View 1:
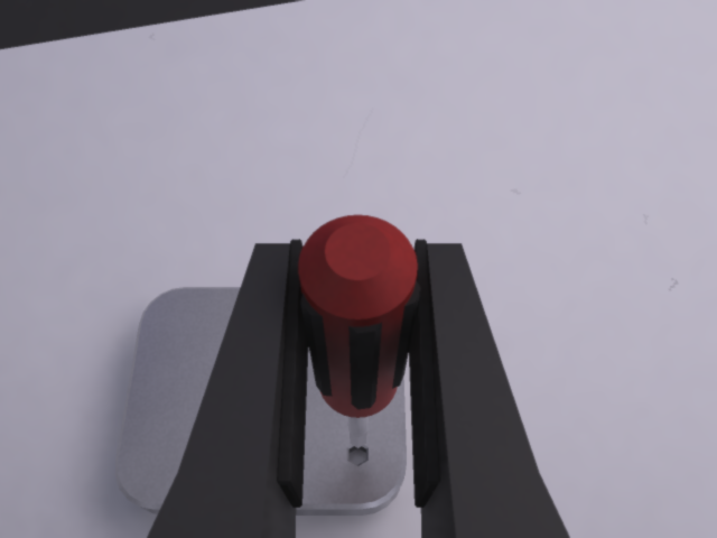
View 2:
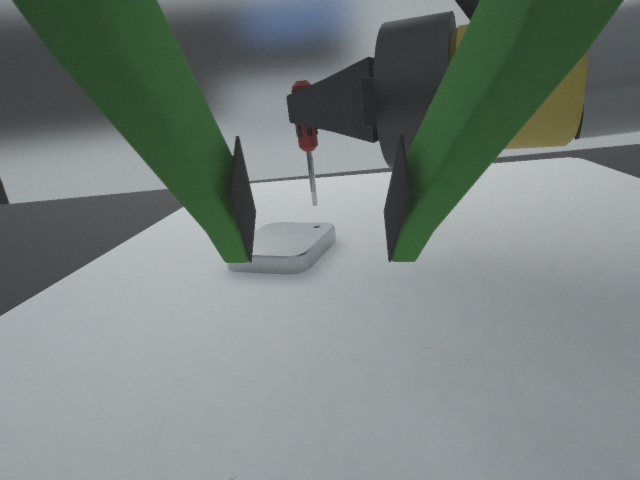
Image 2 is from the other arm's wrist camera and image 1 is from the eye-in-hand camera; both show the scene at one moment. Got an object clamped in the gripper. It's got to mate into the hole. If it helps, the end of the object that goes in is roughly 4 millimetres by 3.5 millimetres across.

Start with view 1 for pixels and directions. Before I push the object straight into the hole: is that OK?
Yes. It's lined up and straight, so slide it straight in.
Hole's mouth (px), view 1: x=357, y=453
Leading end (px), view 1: x=358, y=439
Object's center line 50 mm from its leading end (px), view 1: x=358, y=356
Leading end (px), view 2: x=315, y=205
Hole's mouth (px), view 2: x=317, y=226
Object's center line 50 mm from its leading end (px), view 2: x=306, y=131
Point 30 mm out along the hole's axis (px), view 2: x=312, y=184
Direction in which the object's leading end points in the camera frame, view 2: [0.10, 0.94, 0.31]
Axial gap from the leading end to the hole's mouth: 15.4 mm
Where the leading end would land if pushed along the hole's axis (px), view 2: x=317, y=226
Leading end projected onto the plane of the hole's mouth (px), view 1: x=358, y=454
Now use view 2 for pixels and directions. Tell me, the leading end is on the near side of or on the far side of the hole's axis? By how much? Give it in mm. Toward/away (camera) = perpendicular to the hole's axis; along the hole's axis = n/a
0.0 mm
